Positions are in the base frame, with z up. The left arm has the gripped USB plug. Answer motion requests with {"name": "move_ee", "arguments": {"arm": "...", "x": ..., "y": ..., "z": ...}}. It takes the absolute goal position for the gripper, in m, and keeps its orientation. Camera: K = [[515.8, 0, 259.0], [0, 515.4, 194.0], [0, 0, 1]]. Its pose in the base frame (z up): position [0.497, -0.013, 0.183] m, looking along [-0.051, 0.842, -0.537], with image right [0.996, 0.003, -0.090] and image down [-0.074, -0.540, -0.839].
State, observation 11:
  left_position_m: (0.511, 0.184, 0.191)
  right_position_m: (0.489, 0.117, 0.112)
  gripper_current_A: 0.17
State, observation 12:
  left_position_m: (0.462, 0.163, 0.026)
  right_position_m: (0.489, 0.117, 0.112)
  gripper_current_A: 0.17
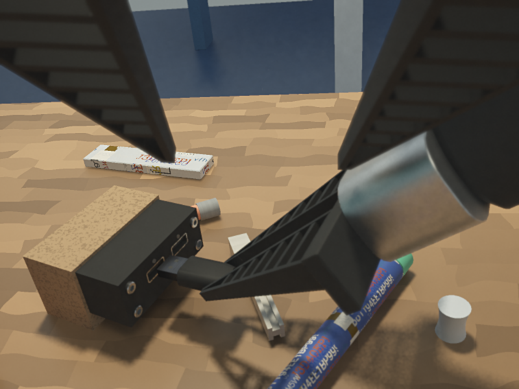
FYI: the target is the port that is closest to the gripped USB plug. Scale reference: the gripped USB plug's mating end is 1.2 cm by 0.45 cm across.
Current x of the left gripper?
0.462
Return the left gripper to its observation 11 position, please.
{"name": "move_ee", "arguments": {"arm": "left", "x": 0.511, "y": 0.184, "z": 0.191}}
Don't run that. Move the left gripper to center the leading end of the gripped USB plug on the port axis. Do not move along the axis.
{"name": "move_ee", "arguments": {"arm": "left", "x": 0.461, "y": 0.161, "z": 0.024}}
